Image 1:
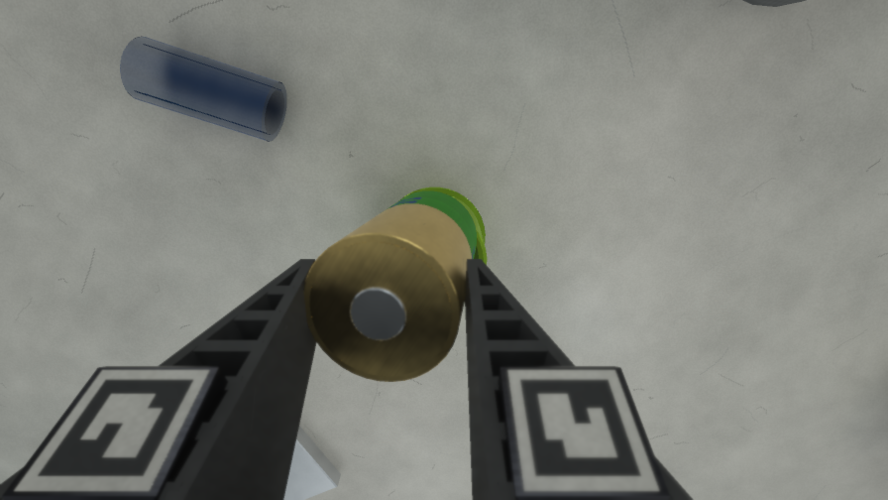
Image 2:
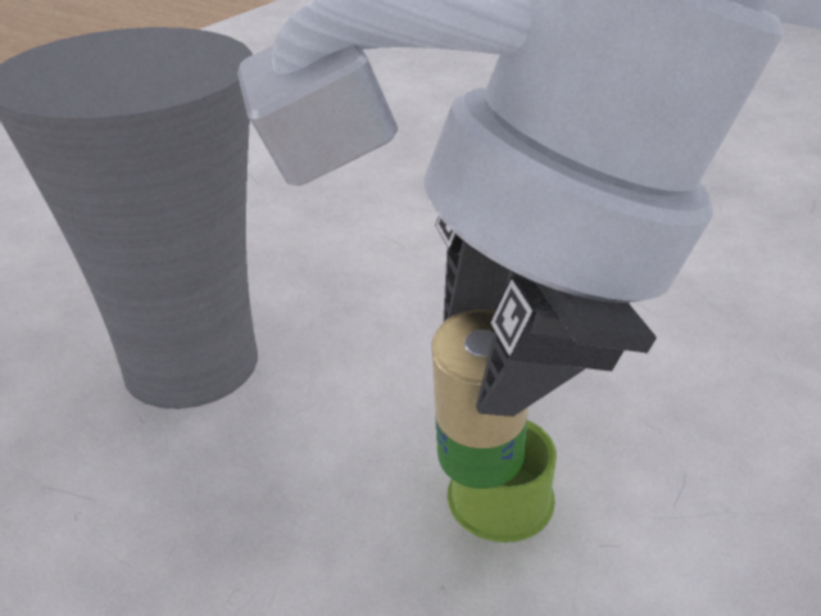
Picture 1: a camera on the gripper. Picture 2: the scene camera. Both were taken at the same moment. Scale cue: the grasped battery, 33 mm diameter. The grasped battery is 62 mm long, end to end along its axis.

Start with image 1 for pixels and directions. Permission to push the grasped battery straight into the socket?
No. Swing the grasped battery's back end 8.2° right and 4.1° farther from the camera, pivoting on its leading end. Move the grasped battery 1.8 mm right and 10.3 mm farther from the camera. Then guide it straight in.
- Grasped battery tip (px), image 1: [429, 237]
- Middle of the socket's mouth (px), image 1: [433, 262]
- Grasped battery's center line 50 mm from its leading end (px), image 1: [393, 291]
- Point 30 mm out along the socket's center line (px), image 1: [430, 302]
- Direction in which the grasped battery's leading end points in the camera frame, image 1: [0.14, -0.28, 0.95]
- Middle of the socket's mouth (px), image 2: [505, 449]
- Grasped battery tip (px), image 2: [480, 451]
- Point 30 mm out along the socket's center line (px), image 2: [510, 391]
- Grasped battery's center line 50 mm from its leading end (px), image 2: [481, 366]
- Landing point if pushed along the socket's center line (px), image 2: [480, 456]
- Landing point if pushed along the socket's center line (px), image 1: [430, 235]
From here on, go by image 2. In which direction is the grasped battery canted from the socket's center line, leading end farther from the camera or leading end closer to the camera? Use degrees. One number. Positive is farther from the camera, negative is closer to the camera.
+9.0
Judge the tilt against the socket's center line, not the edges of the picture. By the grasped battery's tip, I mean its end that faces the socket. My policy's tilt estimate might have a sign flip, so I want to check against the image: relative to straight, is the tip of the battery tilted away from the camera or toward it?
The tip is tilted away from the camera.
